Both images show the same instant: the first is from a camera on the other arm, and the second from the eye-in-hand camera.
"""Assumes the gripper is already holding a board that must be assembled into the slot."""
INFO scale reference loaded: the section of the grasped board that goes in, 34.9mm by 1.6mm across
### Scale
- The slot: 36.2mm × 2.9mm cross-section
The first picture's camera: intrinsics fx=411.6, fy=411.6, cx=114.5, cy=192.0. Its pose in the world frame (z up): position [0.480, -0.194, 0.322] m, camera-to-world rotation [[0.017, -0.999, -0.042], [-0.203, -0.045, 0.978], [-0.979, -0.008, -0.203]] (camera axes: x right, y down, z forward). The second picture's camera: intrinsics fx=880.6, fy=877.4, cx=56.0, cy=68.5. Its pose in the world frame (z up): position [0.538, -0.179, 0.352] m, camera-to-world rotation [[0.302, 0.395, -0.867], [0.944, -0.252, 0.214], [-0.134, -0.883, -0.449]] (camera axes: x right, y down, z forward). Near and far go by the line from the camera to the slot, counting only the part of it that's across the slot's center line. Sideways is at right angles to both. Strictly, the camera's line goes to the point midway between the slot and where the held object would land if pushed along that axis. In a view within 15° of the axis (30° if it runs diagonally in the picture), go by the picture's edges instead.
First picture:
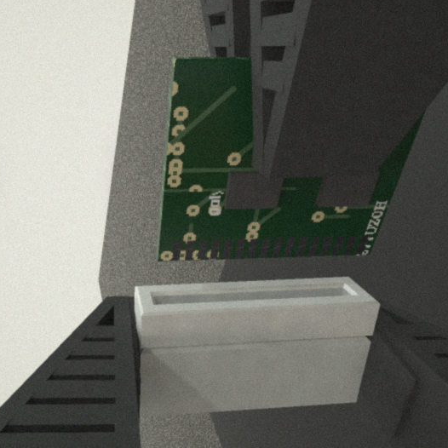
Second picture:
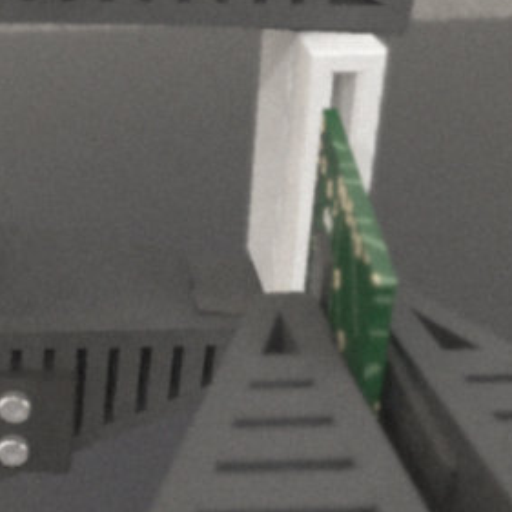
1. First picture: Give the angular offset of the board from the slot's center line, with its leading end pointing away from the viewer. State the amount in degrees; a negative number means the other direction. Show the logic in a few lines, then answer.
Leading end at (263, 255)
10 mm back along its center line: (276, 201)
If it were straight, that would be at (271, 197)
The difference has a component of 2.9 px toward the viewer
At about 2.14 px/mm, that's 2.9 / 2.14 = 1.4 mm
Its back end leans asin(1.4 / 10) = 8° that way, so its leading end points away from the viewer
Final answer: 8
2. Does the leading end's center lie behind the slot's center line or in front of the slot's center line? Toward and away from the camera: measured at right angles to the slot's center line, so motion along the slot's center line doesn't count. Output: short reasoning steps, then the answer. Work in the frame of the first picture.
The first picture: leading end at (263, 255), slot at (253, 293)
The second picture: leading end at (314, 244), slot at (331, 206)
Let g be the gap along the axis, d the offset away from the first picture's camera, and s the offset to the right in the first picture
s ≈ 0.9 mm
In the first picture it looks 6.1 mm out along the axis: 0.85 g + 0.52 d = 6.1
In the second picture it looks -3.8 mm across the axis (right is positive): 0.55 d - 0.83 s = -3.8
Solving: g = 10.6 mm, d = -5.6 mm
Final answer: in front
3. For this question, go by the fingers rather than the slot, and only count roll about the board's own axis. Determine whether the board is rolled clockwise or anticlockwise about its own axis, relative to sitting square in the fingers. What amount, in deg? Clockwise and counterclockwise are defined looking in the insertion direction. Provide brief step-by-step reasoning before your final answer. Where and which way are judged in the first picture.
Across its leading end, its midline runs from (156, 259) to (366, 252)
Square in the fingers, that would run from (156, 259) to (366, 252)
So it's rolled about 0°
Final answer: 0 degrees
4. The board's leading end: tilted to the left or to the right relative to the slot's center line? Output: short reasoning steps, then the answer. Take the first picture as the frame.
Leading end at (263, 255)
10 mm back along its center line: (276, 201)
If it were straight, that would be at (271, 197)
The difference has a component of 5.6 px to the right
At about 7.08 px/mm, that's 5.6 / 7.08 = 0.8 mm
Its back end leans asin(0.8 / 10) = 5° that way, so its leading end points to the left
Final answer: left
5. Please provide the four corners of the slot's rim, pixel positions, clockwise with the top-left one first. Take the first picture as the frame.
(153, 293), (343, 284), (353, 293), (156, 302)
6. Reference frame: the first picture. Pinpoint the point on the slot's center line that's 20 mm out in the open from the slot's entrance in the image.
(266, 189)
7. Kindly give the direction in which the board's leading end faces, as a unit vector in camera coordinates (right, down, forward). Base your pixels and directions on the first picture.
[-0.02, 0.88, 0.47]
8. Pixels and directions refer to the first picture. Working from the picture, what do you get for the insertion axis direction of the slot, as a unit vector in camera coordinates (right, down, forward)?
[0.00, 0.94, 0.33]
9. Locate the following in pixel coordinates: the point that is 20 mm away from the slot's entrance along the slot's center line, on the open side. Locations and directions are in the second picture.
(389, 306)
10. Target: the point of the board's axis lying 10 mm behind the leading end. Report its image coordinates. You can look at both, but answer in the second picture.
(326, 298)
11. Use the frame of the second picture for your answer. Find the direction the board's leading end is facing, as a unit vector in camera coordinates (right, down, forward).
[0.14, -0.39, 0.91]
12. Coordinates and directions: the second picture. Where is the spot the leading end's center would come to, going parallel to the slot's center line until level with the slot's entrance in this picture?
(290, 197)
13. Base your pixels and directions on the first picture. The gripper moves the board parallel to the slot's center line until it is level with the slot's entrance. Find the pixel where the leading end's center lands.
(256, 311)
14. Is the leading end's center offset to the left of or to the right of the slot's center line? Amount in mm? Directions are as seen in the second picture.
3.9 mm left
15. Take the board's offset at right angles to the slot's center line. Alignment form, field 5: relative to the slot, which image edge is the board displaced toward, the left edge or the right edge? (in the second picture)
Left edge
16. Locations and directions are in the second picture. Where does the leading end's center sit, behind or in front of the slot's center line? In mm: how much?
4.0 mm in front
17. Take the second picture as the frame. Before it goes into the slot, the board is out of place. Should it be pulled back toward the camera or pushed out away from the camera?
Pushed out
